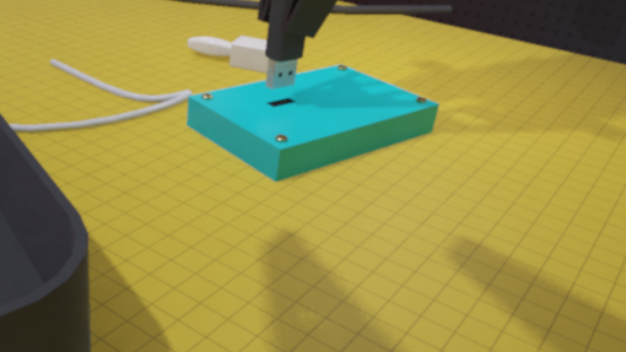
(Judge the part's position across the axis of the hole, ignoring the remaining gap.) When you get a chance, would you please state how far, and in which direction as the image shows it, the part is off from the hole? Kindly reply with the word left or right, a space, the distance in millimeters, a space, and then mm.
left 1.4 mm
